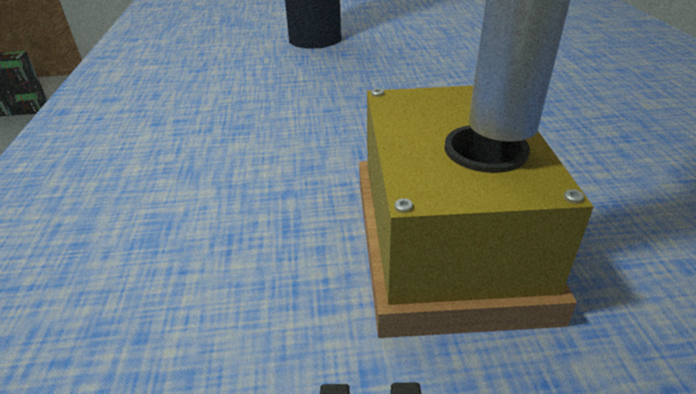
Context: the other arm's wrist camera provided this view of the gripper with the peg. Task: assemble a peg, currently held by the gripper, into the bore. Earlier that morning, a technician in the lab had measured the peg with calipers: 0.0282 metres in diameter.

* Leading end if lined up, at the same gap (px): [491, 118]
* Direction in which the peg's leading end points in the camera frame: [0.03, 0.79, 0.61]
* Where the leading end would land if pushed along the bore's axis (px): [497, 150]
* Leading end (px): [502, 123]
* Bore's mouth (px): [486, 144]
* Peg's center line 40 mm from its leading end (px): [521, 27]
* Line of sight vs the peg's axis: 62 deg
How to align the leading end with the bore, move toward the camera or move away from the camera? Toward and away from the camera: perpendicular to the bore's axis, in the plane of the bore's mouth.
Away
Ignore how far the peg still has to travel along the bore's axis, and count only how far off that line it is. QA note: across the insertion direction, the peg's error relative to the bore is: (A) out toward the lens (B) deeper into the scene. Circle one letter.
A
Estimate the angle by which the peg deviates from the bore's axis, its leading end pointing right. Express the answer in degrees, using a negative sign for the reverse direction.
0
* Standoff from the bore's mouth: 13.1 mm
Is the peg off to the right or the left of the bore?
It's off to the right.
